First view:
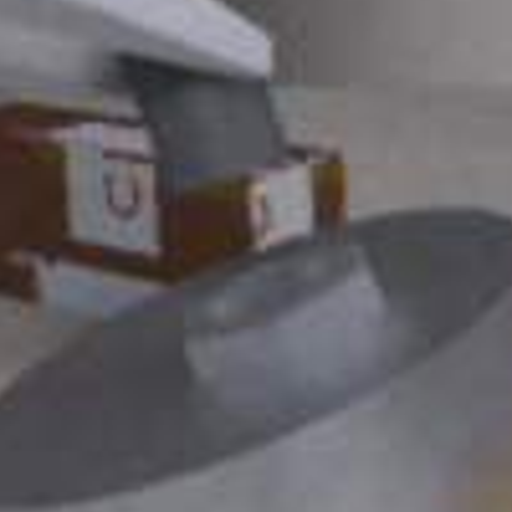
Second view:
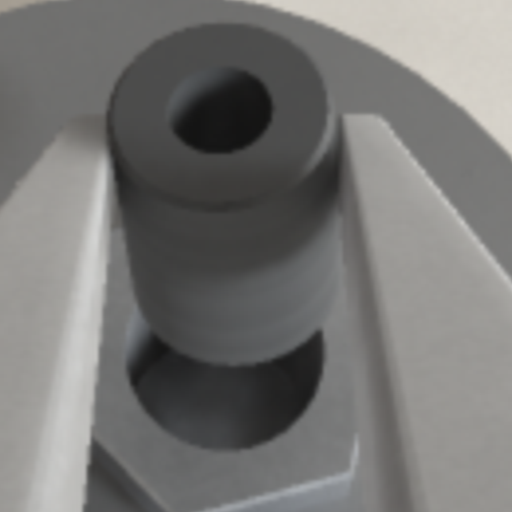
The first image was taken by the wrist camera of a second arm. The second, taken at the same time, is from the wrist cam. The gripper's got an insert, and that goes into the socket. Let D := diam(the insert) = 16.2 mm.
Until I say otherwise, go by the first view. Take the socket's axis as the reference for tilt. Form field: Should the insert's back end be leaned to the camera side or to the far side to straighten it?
The back end should be leaned 11° to the camera side.
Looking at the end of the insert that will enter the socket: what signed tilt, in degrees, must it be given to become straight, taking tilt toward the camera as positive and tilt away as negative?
-11°
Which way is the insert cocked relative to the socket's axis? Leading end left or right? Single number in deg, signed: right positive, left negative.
-4
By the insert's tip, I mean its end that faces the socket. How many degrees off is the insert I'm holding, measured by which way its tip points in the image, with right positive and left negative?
-4°
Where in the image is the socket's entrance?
(271, 289)
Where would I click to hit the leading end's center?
(230, 175)
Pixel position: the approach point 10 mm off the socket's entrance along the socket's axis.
(241, 218)
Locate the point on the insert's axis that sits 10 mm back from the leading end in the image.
(203, 100)
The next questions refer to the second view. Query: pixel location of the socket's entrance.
(224, 350)
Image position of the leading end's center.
(236, 269)
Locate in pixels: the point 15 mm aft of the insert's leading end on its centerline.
(225, 156)
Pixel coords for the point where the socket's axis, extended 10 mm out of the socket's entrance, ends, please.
(229, 306)
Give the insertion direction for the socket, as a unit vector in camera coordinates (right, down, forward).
[-0.04, 0.58, 0.81]
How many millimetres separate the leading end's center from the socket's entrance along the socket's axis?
15.6 mm
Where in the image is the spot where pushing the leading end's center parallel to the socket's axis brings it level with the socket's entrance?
(228, 339)
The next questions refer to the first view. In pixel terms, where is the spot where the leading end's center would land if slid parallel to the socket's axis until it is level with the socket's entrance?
(277, 285)
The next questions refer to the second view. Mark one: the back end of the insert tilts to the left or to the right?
left
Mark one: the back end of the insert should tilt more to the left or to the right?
right
